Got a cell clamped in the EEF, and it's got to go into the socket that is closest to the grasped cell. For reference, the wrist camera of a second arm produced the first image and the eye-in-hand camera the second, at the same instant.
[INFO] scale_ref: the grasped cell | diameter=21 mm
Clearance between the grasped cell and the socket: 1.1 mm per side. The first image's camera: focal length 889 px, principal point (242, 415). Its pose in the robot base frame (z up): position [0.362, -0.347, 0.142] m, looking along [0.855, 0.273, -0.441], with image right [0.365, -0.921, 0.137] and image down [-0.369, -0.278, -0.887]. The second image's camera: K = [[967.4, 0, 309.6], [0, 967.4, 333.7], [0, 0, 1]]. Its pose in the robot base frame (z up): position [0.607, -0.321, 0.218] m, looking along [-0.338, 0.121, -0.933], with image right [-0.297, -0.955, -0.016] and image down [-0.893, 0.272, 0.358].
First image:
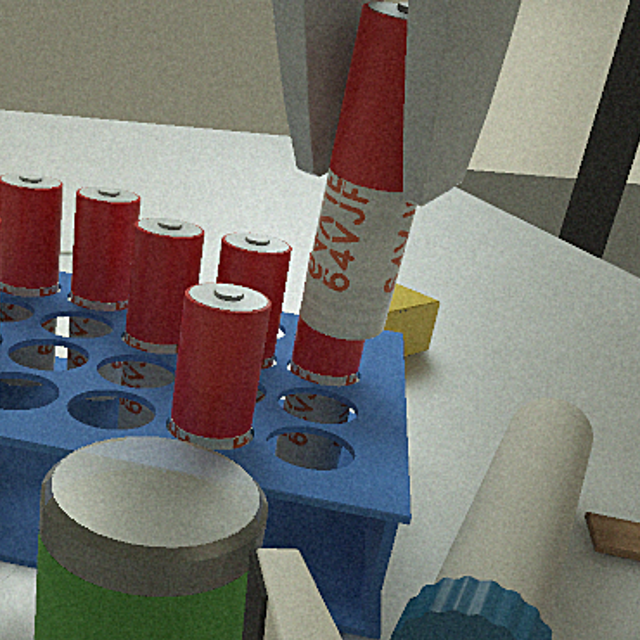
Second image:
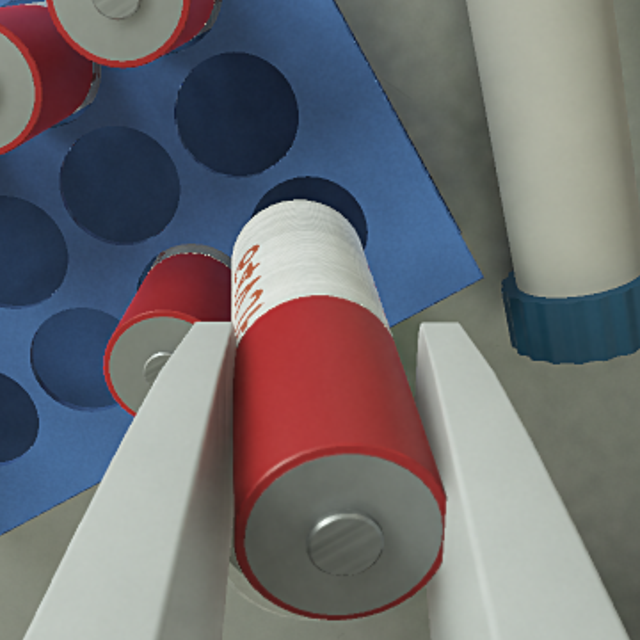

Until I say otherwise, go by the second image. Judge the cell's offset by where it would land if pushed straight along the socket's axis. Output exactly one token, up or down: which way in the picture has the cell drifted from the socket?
up
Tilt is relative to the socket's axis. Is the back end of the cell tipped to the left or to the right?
right
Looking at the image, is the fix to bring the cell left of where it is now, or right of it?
The fix is to bring it right.
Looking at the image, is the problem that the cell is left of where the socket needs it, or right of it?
It's left of it.
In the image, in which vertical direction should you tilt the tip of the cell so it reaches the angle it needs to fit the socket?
Down
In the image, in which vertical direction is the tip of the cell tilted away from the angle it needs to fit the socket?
Up
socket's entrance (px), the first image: (310, 447)
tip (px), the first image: (341, 319)
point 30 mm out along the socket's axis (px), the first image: (331, 339)
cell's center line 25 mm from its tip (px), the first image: (364, 223)
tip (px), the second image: (297, 262)
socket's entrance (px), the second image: (308, 235)
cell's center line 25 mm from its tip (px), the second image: (309, 330)
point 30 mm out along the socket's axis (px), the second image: (305, 283)
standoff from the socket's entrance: 33.7 mm
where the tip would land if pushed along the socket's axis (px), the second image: (302, 211)
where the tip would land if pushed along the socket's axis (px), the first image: (317, 440)
